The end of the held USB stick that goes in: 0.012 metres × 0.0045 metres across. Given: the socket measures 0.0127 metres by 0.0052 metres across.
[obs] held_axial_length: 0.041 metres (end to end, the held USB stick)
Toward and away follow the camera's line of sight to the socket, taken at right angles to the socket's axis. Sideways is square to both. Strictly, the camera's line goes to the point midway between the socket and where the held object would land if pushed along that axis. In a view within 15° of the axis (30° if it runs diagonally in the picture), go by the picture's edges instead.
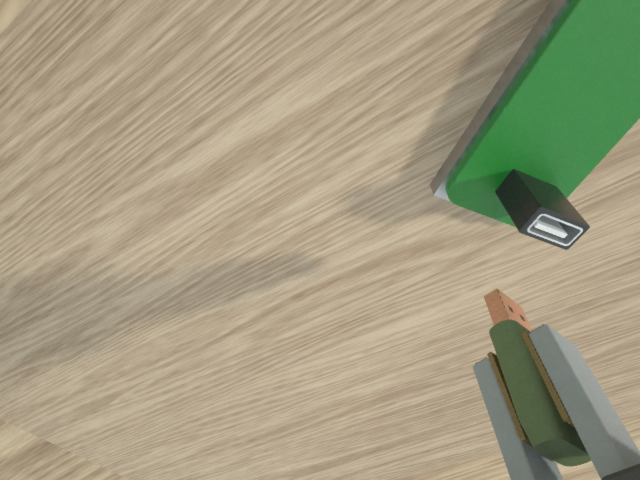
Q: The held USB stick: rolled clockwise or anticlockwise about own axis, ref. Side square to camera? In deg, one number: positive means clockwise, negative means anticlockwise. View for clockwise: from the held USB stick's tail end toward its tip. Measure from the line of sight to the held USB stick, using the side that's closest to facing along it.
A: -21
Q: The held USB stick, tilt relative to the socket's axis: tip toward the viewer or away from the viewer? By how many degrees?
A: 1 degree toward
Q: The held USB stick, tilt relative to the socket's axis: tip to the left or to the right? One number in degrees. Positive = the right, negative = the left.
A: 2
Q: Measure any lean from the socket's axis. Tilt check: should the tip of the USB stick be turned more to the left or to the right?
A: left
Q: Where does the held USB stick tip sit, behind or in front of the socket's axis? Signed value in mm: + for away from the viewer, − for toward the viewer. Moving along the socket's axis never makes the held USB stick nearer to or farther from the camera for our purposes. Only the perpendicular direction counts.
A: 11.0
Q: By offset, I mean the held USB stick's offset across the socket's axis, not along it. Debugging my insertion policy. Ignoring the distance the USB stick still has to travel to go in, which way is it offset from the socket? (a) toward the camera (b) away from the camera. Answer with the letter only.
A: b
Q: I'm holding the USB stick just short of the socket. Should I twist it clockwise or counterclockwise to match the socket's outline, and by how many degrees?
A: Counterclockwise, 18 degrees.
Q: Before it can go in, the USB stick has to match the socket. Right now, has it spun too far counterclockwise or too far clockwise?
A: clockwise
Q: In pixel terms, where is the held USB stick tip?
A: x=502, y=301
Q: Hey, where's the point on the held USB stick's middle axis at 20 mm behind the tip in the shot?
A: x=527, y=364
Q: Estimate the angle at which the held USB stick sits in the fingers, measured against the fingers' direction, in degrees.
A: 3
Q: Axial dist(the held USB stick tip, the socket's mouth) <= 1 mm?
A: no
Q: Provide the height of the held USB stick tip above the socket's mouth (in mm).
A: 5.6
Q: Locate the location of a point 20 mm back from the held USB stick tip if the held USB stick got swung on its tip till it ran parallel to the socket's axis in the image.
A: x=530, y=362
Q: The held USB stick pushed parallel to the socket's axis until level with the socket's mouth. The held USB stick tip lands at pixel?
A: x=496, y=287
